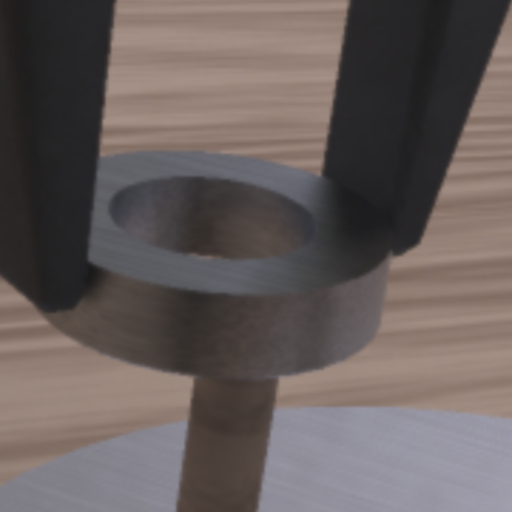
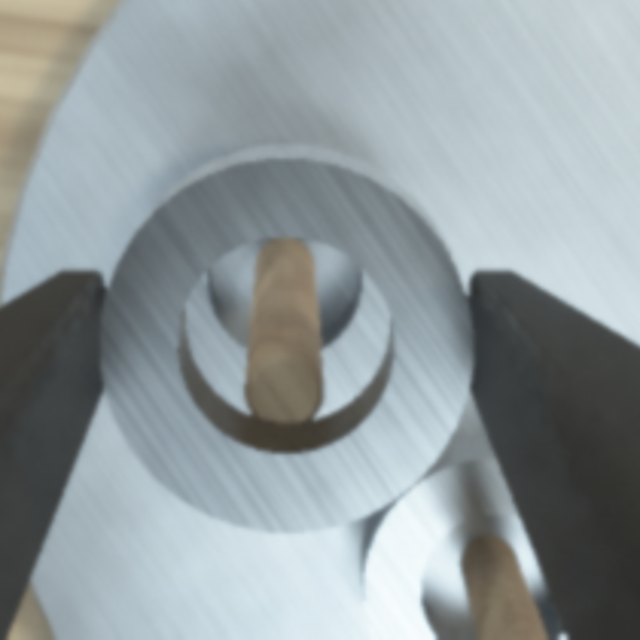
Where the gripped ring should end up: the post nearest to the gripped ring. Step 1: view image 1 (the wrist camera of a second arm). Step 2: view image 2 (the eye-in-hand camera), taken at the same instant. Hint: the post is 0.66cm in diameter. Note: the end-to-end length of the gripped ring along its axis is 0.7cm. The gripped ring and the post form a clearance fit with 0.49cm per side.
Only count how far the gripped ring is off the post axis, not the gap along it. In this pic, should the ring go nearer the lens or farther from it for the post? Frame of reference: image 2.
Farther
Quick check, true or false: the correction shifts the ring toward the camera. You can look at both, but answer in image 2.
False
